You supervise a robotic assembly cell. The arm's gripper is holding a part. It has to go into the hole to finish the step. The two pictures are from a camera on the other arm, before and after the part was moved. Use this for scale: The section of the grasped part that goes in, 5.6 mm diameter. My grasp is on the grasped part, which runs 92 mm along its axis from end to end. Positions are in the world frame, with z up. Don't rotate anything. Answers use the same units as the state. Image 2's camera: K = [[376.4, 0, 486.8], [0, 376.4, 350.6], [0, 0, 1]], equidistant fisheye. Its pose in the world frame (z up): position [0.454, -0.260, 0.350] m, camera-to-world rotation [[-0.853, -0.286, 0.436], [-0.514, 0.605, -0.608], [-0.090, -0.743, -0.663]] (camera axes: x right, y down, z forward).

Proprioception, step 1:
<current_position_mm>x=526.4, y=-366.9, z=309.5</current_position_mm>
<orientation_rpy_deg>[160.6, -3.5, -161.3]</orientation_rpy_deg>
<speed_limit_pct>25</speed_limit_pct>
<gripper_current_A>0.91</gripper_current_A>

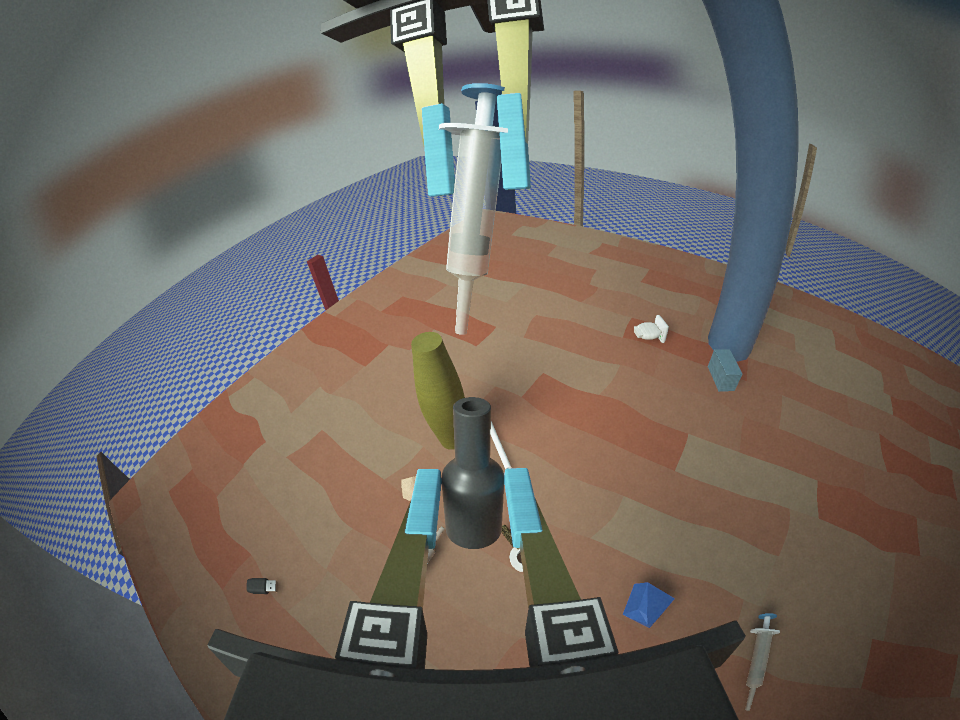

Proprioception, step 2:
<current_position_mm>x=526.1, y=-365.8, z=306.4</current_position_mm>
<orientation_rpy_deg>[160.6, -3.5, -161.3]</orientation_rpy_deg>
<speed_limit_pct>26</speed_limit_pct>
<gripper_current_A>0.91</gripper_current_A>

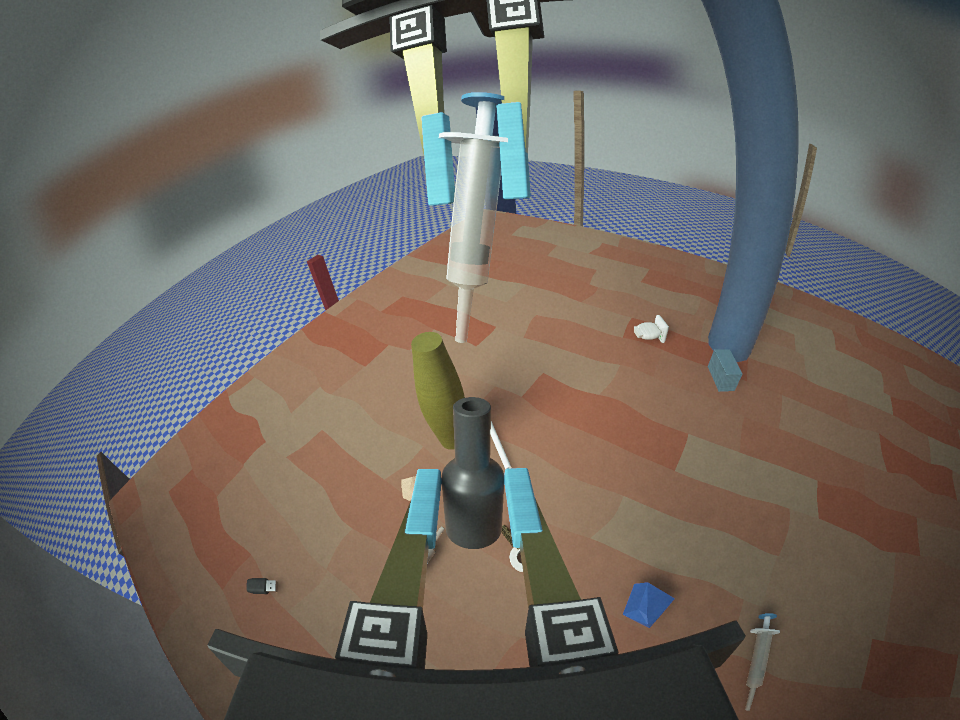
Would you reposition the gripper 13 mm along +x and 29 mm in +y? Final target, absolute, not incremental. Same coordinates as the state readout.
x=539.1, y=-336.8, z=306.4
